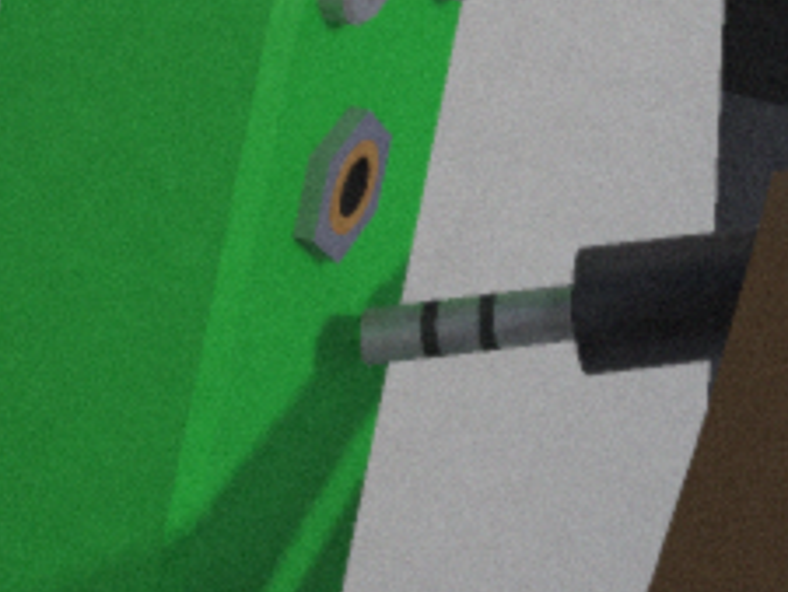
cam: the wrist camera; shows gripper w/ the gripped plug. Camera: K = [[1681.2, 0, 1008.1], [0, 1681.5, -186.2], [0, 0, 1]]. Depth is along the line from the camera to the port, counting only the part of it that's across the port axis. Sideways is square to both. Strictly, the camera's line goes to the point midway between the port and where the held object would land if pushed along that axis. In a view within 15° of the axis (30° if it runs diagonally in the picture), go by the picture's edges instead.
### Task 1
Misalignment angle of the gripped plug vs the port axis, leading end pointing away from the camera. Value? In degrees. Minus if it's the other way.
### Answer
-3
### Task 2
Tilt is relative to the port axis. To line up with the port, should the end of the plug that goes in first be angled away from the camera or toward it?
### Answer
away
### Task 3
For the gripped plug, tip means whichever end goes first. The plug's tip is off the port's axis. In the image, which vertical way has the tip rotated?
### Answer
Down
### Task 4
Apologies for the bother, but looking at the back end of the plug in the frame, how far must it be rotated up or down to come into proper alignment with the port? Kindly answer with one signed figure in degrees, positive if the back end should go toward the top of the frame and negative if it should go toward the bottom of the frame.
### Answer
-19°
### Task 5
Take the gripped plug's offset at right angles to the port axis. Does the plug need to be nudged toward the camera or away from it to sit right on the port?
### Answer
Toward it
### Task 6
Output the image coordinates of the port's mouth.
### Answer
(354, 186)
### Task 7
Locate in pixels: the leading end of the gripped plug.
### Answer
(360, 337)
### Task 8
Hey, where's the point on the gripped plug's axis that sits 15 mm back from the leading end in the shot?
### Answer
(600, 309)
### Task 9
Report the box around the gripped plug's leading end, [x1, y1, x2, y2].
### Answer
[354, 317, 366, 357]
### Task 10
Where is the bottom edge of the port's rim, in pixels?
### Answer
(343, 217)
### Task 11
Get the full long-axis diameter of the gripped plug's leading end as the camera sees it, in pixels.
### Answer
40
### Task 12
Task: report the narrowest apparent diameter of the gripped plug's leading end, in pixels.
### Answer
12
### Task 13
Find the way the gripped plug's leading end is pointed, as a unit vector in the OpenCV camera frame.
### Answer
[-0.99, 0.10, -0.08]
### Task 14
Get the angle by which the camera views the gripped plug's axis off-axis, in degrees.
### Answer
73
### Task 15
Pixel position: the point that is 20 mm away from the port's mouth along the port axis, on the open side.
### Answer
(664, 257)
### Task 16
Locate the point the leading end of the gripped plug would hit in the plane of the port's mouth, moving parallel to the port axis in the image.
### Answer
(338, 332)
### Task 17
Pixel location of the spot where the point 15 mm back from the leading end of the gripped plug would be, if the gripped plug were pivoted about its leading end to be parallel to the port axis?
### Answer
(587, 390)
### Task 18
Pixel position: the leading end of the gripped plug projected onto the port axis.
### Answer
(376, 191)
